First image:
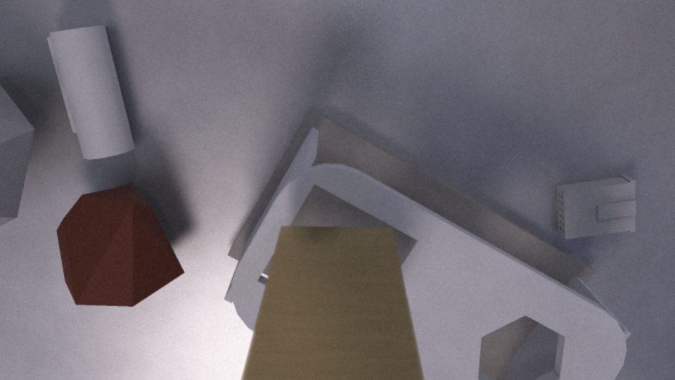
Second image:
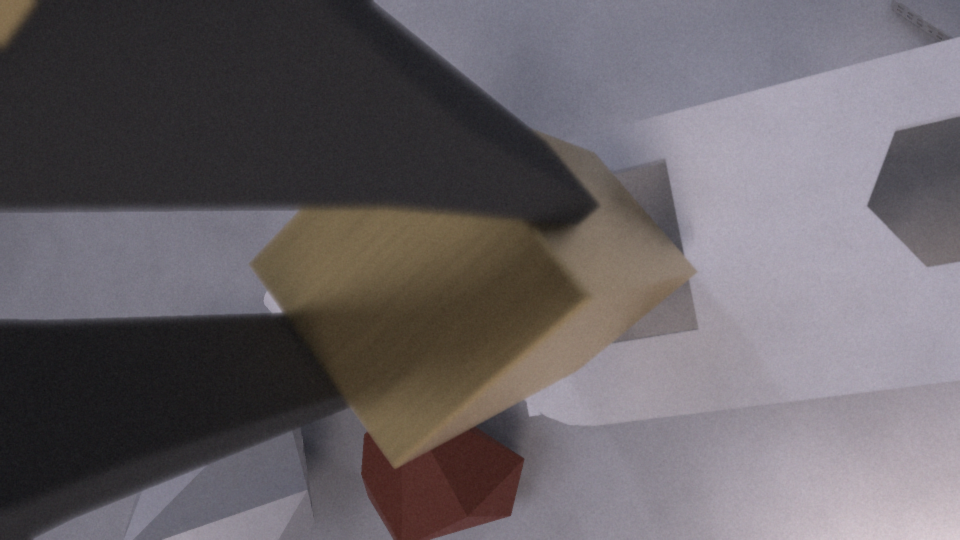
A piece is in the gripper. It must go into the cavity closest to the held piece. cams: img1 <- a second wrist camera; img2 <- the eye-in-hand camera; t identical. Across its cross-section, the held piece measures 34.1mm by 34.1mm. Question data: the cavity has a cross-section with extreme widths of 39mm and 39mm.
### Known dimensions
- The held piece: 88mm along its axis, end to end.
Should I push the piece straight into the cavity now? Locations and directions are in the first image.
Not yet. Turn the piece 29° clockwise, as seen from its back end. Then guide it straight in.
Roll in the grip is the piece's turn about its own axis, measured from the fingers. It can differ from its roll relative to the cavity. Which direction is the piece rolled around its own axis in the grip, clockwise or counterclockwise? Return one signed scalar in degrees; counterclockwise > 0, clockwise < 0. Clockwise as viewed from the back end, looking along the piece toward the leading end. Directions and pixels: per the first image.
0
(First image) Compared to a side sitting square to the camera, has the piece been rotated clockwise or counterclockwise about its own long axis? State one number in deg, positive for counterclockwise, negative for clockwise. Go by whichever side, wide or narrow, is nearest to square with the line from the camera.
1
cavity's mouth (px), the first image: (336, 261)
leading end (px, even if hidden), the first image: (336, 276)
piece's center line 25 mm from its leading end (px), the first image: (335, 317)
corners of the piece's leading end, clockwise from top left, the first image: (283, 226), (390, 228), (386, 322), (284, 321)
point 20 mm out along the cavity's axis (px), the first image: (337, 288)
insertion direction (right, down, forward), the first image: [-0.01, -0.29, 0.96]
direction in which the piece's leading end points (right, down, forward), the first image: [0.01, -0.32, 0.95]
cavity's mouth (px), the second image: (598, 260)
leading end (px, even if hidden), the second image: (586, 262)
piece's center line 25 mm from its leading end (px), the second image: (553, 265)
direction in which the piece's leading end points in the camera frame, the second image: [0.38, -0.03, 0.93]
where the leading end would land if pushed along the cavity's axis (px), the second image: (598, 262)
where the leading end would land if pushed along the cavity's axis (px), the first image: (336, 262)
